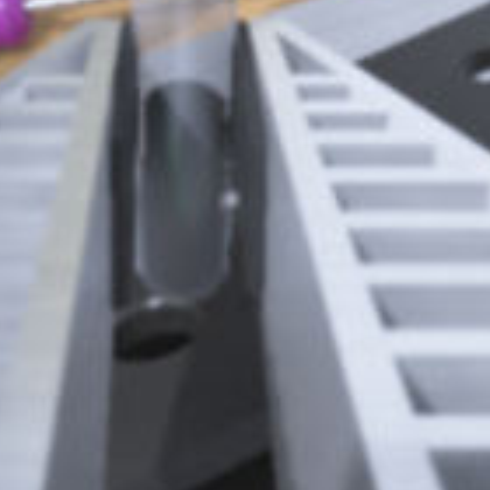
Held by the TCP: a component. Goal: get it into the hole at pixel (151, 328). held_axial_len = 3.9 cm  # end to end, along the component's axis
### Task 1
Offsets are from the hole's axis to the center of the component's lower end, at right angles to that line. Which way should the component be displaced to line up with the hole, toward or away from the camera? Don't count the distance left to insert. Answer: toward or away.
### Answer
away

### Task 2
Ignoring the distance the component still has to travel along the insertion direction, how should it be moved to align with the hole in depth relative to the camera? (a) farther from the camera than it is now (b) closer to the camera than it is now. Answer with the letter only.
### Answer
a

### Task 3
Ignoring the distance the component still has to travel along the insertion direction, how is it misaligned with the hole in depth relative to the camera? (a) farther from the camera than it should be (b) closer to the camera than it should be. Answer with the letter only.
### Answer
b

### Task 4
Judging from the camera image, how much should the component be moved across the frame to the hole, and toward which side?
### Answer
4.8 mm toward the left

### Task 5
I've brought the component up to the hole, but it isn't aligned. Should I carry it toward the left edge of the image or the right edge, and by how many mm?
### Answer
The left edge, 4.8 mm

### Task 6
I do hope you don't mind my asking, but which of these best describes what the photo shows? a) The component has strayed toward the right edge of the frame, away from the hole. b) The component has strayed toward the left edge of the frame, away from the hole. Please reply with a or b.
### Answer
a

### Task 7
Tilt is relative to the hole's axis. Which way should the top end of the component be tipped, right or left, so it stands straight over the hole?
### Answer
It should be tipped left.

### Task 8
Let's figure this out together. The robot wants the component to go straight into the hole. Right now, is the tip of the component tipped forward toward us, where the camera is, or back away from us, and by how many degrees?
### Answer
Back away from us, 15.4 degrees.

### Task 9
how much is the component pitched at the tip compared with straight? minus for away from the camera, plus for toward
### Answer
-15.4°
